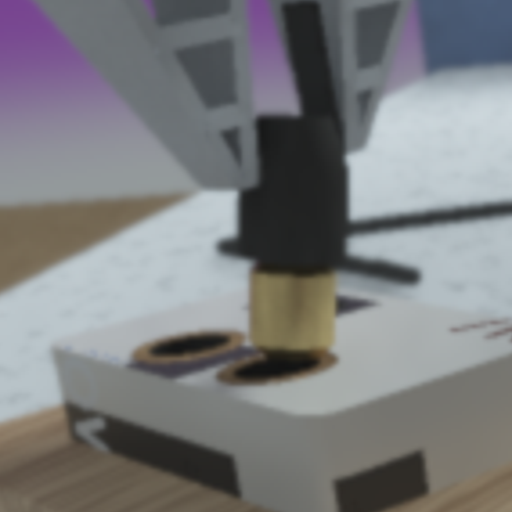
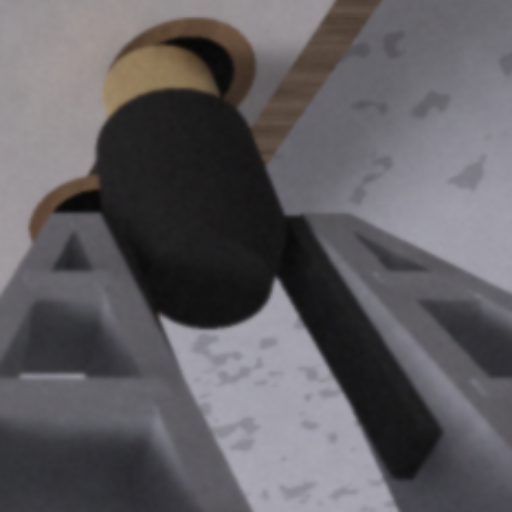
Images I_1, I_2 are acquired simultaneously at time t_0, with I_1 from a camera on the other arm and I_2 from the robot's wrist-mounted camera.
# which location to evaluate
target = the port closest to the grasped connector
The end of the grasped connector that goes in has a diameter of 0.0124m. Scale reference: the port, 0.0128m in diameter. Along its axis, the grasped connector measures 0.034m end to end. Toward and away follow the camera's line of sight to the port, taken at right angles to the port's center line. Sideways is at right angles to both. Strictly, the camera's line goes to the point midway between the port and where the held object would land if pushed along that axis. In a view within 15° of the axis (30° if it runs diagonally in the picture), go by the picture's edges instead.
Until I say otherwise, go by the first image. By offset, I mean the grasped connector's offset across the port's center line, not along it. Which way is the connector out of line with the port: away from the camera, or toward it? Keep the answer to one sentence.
It is out of line away from the camera.

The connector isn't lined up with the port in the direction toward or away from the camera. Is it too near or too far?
Too far

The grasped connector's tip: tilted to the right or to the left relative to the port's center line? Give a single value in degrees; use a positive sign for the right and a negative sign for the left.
-10

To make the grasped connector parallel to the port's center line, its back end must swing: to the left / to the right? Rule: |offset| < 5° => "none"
left

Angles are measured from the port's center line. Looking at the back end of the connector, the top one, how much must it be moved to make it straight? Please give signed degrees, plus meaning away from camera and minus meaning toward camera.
-5°

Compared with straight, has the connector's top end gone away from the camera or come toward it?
Away
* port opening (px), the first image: [277, 367]
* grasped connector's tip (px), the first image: [291, 354]
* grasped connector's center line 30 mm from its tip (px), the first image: [294, 145]
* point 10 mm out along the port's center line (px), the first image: [265, 300]
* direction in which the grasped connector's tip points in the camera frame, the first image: [-0.06, 0.97, 0.22]
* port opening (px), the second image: [179, 80]
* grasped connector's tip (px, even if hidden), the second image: [155, 83]
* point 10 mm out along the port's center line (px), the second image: [208, 131]
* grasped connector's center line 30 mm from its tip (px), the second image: [199, 253]
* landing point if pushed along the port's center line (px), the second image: [153, 79]
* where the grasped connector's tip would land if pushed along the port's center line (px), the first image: [293, 361]

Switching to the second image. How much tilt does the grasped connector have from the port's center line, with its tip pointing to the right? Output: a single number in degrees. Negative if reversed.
6

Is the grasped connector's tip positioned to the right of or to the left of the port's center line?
left

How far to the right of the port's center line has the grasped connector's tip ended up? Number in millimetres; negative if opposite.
-2.6
